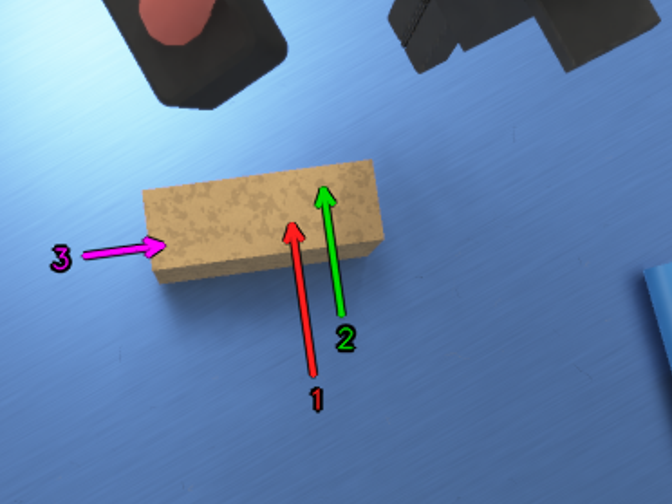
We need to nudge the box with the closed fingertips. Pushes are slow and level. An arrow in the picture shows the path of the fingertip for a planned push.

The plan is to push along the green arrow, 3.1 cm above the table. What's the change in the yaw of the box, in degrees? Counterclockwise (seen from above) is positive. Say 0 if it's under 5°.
39
